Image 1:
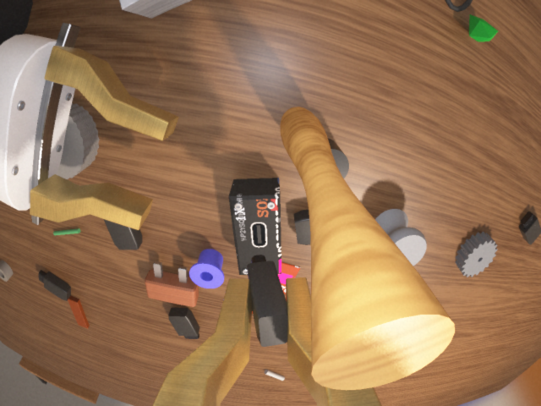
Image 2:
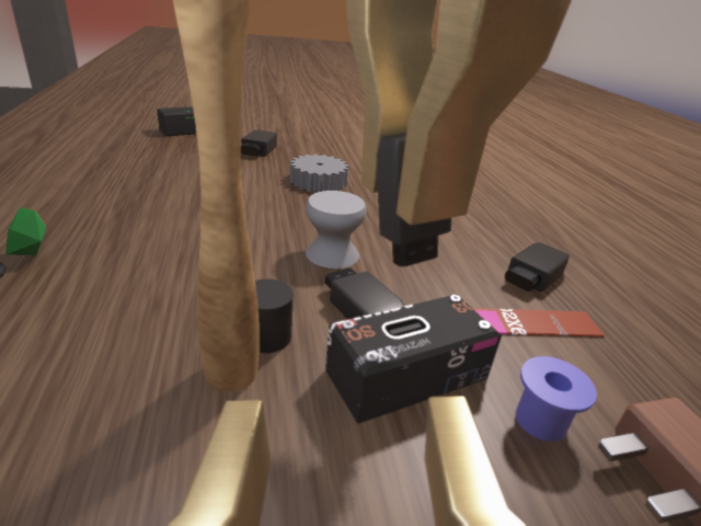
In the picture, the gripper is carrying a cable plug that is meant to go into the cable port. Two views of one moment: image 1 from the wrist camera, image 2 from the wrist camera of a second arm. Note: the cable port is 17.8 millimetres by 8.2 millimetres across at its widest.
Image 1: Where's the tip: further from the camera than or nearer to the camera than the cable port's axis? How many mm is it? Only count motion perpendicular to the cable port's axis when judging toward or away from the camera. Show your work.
Image 1: tip at (259, 267), cable port at (259, 235)
Image 2: tip at (415, 259), cable port at (405, 327)
Let g be the gap along the axis, d the offset away from image 1's camera, and s the offset to the right in image 1
s ≈ 1.0 mm
In image 1 it looks 17.3 mm out along the axis: 0.59 g + 0.81 d = 17.3
In image 2 it looks -1.3 mm across the axis (right is positive): 0.84 d - 0.55 s = -1.3
Solving: g = 30.5 mm, d = -0.9 mm
Final answer: Nearer, 0.9 mm
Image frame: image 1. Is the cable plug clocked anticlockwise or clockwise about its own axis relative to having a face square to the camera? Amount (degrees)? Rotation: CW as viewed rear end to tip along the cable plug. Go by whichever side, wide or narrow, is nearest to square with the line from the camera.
Clockwise, 7 degrees
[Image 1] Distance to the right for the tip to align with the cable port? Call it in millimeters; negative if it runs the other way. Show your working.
Tip at (259, 267), cable port at (259, 235)
Gap along the axis ≈ 30.7 mm
Pushed straight in, it lands at (260, 234)
Its miss has a component of 1.6 px to the right
Scale that way ≈ 1.61 px/mm
Offset = 1.6 / 1.61 = 1.0 mm
Final answer: -1.0
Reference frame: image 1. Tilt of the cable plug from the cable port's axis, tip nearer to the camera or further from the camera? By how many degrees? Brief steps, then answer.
Tip at (259, 267)
30 mm back along its center line: (268, 307)
If it were straight, that would be at (256, 312)
The difference has a component of 4.4 px nearer to the camera
At about 1.36 px/mm, that's 4.4 / 1.36 = 3.2 mm
Its rear end leans asin(3.2 / 30) = 6° that way, so its tip points further from the camera
Final answer: Further, 6 degrees
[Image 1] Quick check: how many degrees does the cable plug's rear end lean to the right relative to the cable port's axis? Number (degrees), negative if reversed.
9
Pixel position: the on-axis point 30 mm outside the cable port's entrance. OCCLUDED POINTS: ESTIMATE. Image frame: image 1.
(257, 268)
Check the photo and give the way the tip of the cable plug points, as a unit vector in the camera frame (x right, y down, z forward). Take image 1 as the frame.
[-0.17, -0.39, 0.90]
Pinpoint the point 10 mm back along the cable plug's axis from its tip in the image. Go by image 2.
(415, 233)
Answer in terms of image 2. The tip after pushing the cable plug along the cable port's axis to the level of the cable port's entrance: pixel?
(402, 325)
